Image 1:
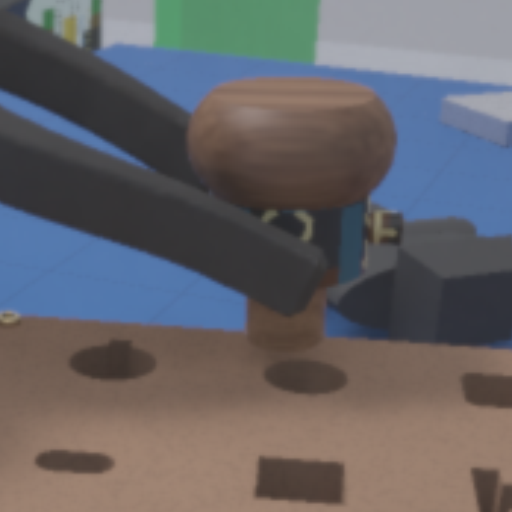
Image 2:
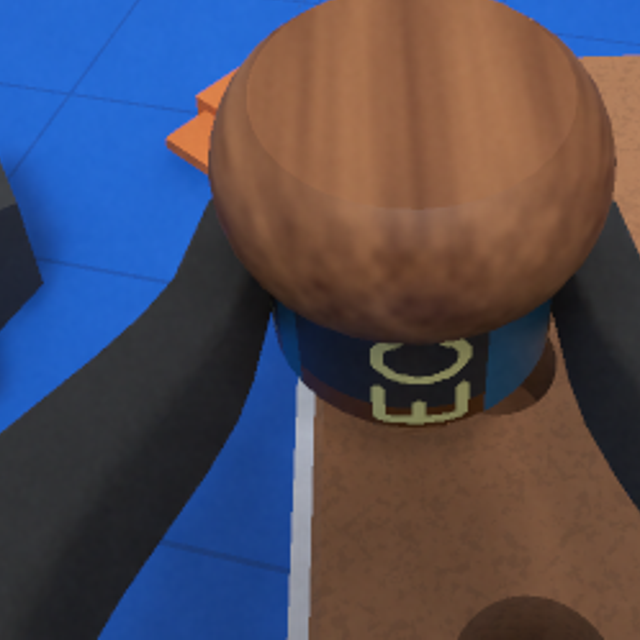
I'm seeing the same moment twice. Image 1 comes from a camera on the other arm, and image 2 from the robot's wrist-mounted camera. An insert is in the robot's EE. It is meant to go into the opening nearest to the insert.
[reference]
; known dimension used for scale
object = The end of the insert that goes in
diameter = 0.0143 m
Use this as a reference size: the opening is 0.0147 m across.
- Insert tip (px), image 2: [411, 376]
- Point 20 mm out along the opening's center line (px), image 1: [315, 266]
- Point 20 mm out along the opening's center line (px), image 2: [500, 239]
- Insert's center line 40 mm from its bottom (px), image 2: [411, 111]
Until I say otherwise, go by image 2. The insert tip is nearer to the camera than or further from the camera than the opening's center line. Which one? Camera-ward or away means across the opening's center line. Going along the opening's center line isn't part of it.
Nearer
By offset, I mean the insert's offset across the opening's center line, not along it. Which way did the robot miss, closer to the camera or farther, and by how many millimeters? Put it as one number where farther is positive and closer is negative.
-5 mm
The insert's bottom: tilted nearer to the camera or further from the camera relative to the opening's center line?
Further
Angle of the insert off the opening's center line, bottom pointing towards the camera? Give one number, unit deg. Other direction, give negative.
-2.2
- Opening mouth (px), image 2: [491, 357]
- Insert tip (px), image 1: [284, 337]
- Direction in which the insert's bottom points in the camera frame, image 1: [0.00, 0.89, 0.45]
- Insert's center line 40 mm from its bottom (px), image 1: [292, 112]
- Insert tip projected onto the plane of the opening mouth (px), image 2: [411, 393]
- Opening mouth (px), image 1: [305, 376]
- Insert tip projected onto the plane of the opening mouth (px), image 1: [283, 353]
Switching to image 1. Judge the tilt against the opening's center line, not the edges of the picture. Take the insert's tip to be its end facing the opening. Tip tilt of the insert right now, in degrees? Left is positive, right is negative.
-2.2°
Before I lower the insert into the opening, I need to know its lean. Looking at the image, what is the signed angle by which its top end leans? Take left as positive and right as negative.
2.2°
